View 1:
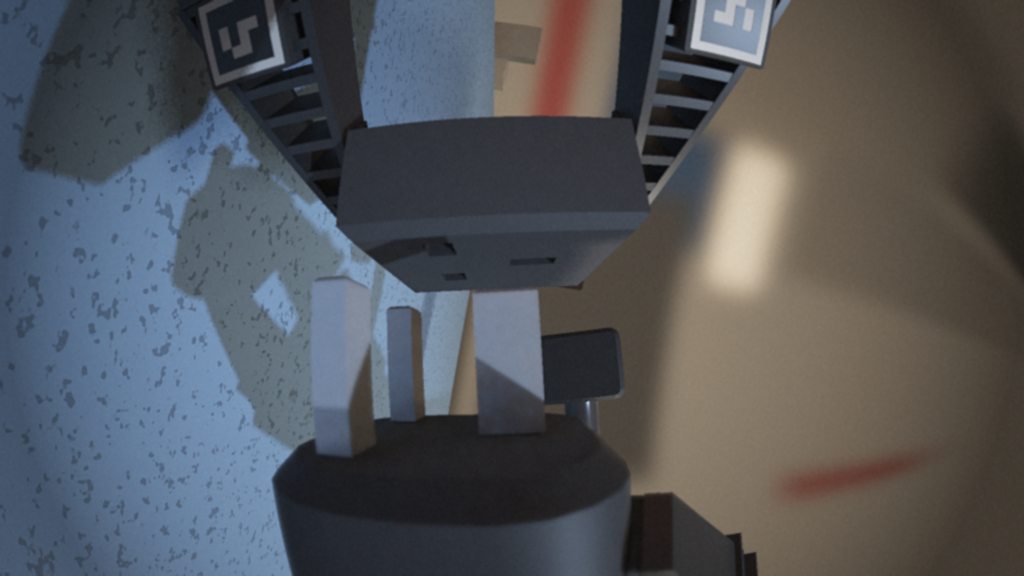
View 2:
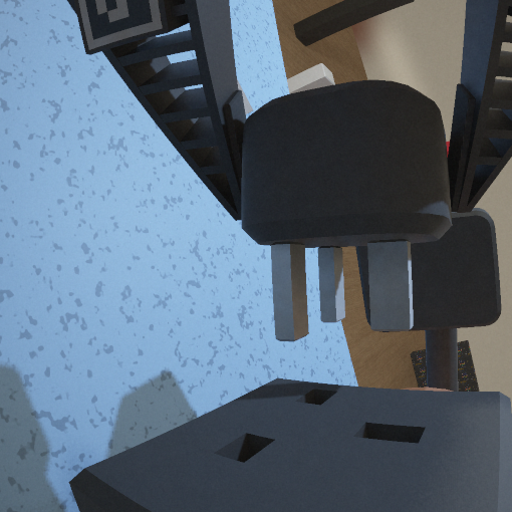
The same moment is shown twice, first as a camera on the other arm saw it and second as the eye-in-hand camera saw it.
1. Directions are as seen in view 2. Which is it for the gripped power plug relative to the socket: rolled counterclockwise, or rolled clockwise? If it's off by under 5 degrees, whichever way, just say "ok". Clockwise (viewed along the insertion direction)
ok
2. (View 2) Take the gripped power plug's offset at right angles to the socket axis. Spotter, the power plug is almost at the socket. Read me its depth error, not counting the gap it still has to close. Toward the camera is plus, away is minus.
-25.5 mm
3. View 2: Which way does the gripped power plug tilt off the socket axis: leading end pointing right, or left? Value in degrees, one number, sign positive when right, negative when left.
0
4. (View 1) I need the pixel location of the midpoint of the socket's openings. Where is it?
(495, 263)
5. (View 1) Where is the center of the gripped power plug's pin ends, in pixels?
(447, 293)
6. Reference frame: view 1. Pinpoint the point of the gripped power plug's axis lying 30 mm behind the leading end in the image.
(460, 517)
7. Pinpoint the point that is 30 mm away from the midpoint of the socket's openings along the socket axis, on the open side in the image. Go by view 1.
(503, 414)
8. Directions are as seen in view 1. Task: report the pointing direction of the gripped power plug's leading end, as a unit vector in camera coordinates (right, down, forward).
[-0.05, -0.98, 0.18]
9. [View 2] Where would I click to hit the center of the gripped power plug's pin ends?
(357, 329)
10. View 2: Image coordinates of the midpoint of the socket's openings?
(341, 426)
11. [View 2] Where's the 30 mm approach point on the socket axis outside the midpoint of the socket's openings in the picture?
(331, 221)
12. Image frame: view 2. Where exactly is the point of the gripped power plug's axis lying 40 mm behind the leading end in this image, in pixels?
(350, 141)
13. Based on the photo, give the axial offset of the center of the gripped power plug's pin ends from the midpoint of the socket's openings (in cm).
1.02 cm
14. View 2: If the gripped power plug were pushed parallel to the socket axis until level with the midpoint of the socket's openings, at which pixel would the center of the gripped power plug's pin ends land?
(359, 376)
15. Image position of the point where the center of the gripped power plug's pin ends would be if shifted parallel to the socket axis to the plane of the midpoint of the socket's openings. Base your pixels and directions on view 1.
(447, 220)
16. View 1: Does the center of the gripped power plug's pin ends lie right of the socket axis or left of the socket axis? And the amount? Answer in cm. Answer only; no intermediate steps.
left, 0.77 cm
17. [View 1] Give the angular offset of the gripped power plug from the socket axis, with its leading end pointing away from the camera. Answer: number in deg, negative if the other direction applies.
0
